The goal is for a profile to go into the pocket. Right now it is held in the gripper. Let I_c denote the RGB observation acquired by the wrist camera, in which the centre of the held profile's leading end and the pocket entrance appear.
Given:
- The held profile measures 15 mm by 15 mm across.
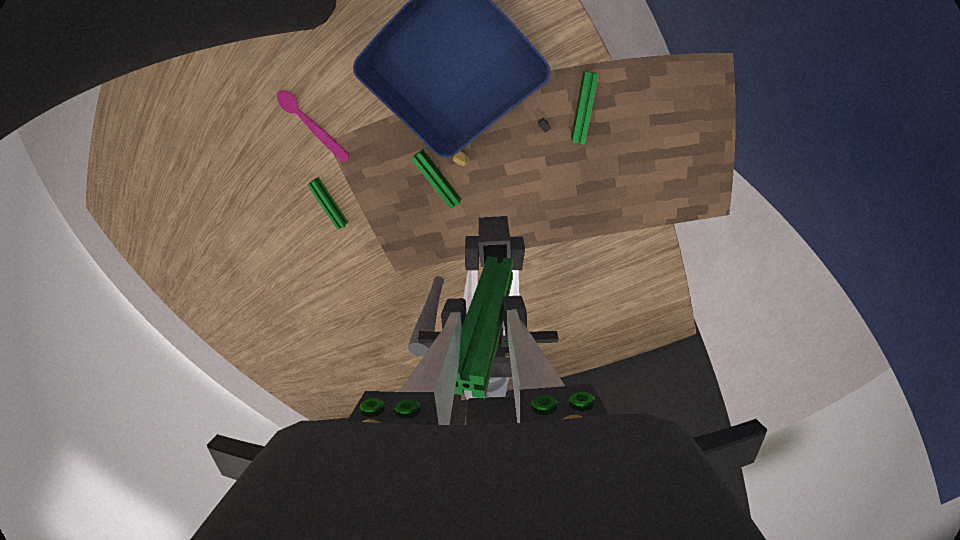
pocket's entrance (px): (495, 254)
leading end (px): (500, 268)
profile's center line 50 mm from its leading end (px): (483, 326)
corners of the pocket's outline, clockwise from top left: (482, 245), (506, 244), (507, 262), (484, 264)
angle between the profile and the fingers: 25°
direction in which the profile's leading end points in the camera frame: [0.21, -0.56, 0.80]
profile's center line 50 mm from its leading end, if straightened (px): (505, 333)
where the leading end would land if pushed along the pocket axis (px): (498, 246)
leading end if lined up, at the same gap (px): (496, 275)
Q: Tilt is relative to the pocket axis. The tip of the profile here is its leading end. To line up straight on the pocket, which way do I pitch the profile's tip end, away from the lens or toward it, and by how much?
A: Toward the lens, 6°
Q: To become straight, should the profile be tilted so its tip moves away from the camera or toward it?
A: It should be tilted so its tip moves toward the camera.
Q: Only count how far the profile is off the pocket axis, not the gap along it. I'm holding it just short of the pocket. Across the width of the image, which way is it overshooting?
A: To the right.
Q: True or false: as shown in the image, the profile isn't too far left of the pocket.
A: True
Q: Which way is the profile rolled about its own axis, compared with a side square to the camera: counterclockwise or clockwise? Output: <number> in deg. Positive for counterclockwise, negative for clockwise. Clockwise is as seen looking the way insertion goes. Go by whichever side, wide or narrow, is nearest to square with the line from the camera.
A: 14
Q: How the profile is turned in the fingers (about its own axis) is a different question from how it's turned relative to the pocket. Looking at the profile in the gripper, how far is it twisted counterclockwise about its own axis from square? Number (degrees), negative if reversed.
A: -1
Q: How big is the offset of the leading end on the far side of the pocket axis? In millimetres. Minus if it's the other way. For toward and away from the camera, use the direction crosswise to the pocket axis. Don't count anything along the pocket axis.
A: -5.9
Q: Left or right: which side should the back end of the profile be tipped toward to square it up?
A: Right
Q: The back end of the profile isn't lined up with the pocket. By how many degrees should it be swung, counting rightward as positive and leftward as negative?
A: +12°
